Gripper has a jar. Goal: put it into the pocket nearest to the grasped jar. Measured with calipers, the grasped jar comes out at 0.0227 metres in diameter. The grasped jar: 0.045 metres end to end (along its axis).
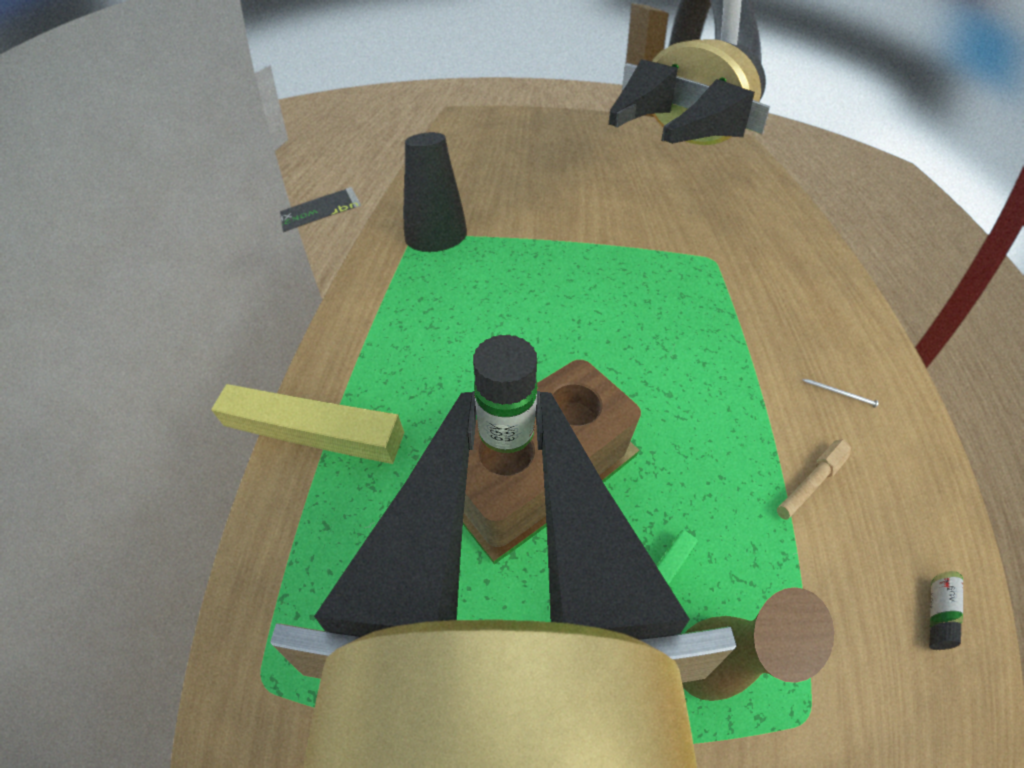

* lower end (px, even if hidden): (506, 431)
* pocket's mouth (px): (505, 449)
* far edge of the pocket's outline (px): (505, 427)
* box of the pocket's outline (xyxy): [478, 427, 533, 474]
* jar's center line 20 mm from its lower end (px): (505, 402)
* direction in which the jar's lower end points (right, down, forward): [0.00, 0.62, 0.79]
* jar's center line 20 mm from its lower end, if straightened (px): (506, 402)
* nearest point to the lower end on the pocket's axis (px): (505, 425)
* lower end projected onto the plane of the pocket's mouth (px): (507, 455)
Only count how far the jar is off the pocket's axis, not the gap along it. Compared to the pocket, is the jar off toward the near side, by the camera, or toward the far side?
Toward the near side, 3.2 mm.
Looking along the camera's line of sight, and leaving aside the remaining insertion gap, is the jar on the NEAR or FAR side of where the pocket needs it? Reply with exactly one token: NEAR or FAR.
NEAR
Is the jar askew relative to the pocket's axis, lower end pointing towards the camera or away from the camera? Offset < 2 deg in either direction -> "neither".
neither
